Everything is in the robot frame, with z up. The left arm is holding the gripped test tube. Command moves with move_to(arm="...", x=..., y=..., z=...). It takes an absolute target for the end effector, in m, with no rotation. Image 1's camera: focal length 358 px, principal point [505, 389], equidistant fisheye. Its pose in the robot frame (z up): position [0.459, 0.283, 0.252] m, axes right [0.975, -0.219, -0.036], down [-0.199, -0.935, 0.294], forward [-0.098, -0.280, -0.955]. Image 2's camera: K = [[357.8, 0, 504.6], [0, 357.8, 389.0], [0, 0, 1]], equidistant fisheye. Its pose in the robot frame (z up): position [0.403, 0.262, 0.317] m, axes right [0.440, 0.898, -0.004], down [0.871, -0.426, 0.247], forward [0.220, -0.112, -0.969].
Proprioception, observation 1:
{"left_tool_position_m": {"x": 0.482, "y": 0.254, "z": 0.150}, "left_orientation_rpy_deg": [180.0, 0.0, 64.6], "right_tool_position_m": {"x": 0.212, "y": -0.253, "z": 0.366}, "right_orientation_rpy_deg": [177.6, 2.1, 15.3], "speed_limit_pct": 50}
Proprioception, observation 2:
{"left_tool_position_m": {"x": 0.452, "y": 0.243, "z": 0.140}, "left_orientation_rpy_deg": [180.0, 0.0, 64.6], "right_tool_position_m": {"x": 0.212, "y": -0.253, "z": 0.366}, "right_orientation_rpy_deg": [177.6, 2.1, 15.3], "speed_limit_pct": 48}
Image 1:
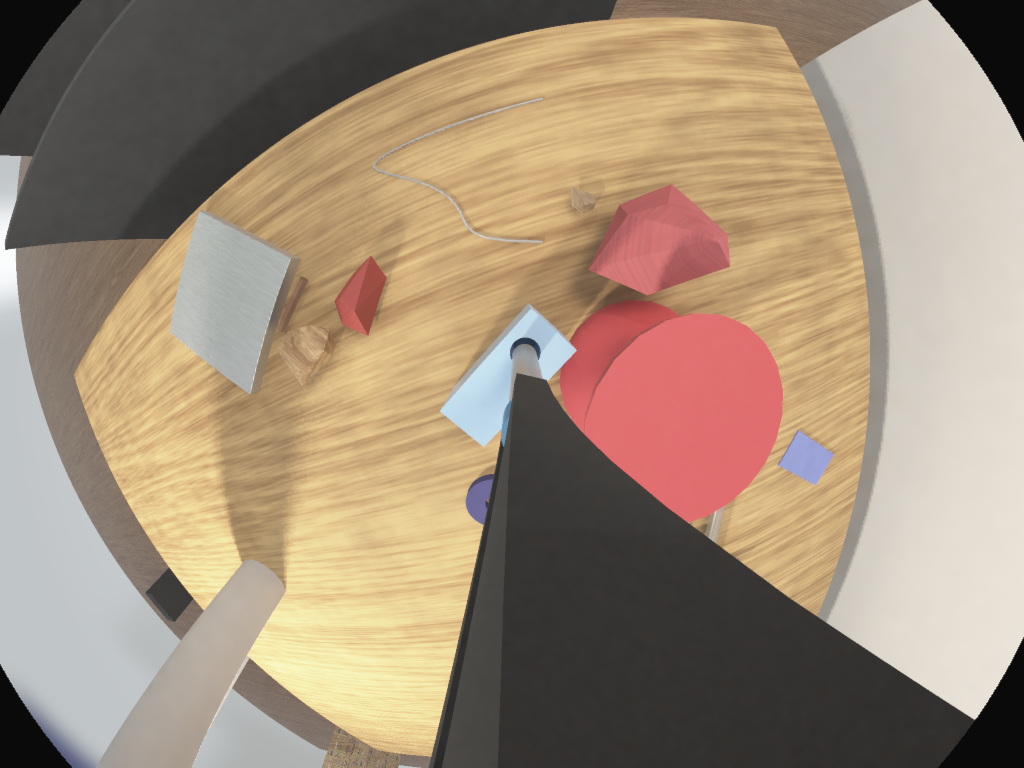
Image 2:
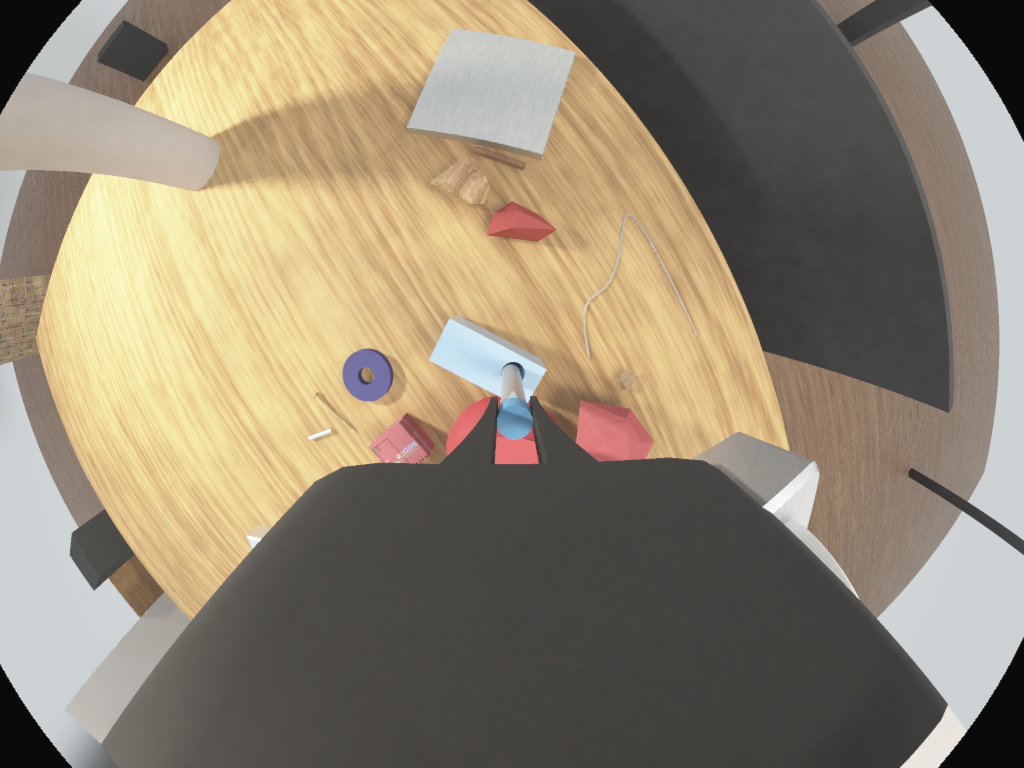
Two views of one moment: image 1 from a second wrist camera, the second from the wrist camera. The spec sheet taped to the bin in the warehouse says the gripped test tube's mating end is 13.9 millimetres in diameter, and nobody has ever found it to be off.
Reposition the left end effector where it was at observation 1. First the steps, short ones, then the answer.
Now at {"x": 0.452, "y": 0.243, "z": 0.140}
Move by {"x": 0.030, "y": 0.011, "z": 0.010}
x: 0.452 + 0.030 = 0.482
y: 0.243 + 0.011 = 0.254
z: 0.140 + 0.010 = 0.150
Final answer: move_to(arm="left", x=0.482, y=0.254, z=0.150)

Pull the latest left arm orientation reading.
[180.0, 0.0, 64.6]
